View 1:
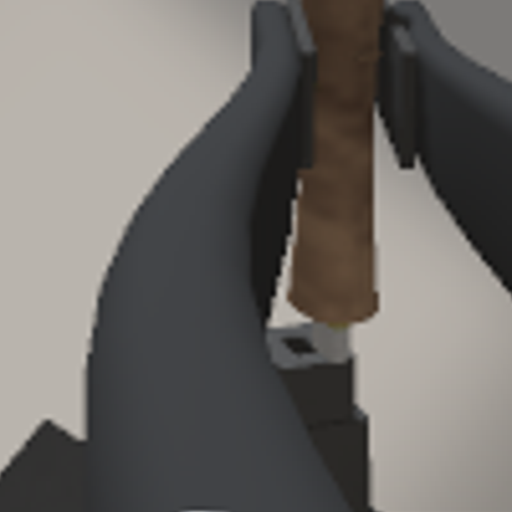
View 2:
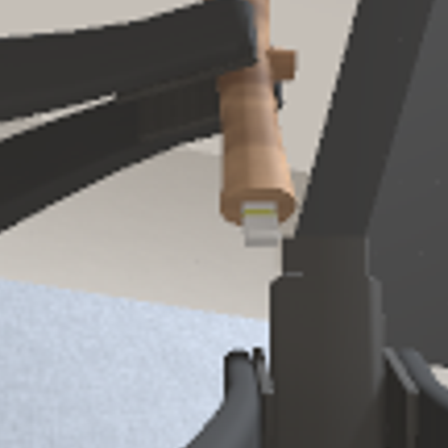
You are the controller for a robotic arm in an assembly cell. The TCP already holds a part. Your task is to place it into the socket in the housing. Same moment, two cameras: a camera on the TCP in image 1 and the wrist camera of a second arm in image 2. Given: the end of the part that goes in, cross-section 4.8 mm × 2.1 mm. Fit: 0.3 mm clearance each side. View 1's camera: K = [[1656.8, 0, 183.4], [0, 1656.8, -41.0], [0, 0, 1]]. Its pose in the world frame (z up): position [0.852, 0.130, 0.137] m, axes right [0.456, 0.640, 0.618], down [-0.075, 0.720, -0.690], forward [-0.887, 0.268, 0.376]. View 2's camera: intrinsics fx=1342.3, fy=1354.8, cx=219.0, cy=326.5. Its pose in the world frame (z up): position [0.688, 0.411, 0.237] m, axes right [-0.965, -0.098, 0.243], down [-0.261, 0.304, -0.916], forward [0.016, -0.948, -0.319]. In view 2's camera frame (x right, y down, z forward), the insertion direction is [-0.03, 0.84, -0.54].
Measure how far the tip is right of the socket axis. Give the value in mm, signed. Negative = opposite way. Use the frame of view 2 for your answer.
-8.9

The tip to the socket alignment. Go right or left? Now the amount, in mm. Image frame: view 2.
Right, 8.9 mm

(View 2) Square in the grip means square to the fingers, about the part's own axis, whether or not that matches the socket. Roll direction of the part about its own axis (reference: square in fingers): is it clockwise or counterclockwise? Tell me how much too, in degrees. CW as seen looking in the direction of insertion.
Unclear from this view: somewhere between 12° counterclockwise and 43° counterclockwise. A closer look or another angle would help.

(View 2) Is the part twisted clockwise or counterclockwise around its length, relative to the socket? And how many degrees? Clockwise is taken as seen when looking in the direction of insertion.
Can't tell exactly from this view: somewhere between 3° clockwise and 29° counterclockwise. A closer look or another angle would help.
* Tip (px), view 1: (330, 354)
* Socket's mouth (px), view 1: (299, 344)
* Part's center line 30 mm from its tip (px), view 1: (338, 105)
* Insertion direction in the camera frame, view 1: [0.03, 0.99, 0.15]
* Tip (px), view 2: (262, 243)
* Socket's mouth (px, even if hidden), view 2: (324, 256)
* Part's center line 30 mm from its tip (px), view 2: (245, 86)
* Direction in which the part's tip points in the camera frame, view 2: [0.07, 0.84, -0.54]
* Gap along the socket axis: 2.1 mm
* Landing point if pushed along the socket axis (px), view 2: (262, 255)
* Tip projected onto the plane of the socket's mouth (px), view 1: (331, 371)
